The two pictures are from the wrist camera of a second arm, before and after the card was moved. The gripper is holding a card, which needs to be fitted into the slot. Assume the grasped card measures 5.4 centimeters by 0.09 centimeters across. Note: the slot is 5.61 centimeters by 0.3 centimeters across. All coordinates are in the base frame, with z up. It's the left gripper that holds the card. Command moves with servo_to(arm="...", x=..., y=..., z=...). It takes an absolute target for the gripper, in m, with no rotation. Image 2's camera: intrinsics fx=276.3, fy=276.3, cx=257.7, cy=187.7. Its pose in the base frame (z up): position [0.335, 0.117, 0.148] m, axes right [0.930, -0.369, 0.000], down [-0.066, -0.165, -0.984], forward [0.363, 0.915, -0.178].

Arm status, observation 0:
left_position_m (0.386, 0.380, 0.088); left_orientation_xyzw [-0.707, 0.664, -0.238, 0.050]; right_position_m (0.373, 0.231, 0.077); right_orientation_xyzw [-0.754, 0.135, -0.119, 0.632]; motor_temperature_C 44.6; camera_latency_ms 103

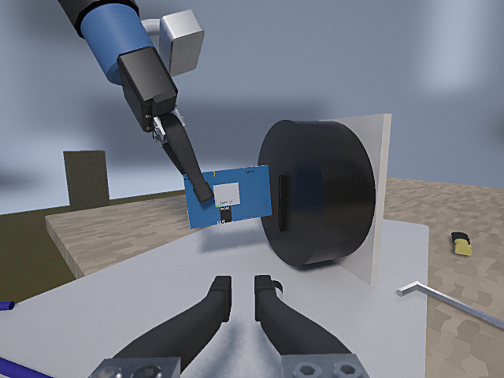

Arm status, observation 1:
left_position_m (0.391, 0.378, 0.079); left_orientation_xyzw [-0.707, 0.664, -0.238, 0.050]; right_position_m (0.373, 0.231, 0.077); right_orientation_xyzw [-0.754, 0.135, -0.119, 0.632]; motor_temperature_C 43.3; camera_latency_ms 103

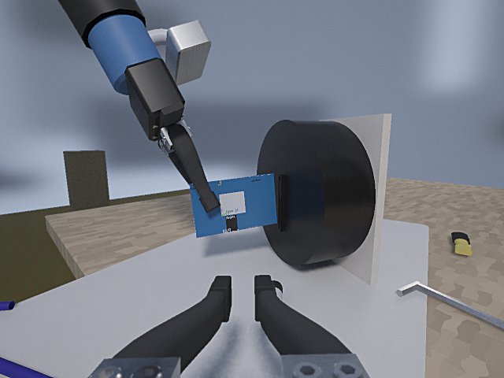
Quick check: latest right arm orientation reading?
[-0.754, 0.135, -0.119, 0.632]

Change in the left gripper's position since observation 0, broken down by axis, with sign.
(0.005, -0.002, -0.009)

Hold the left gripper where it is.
servo_to(arm="left", x=0.391, y=0.378, z=0.079)
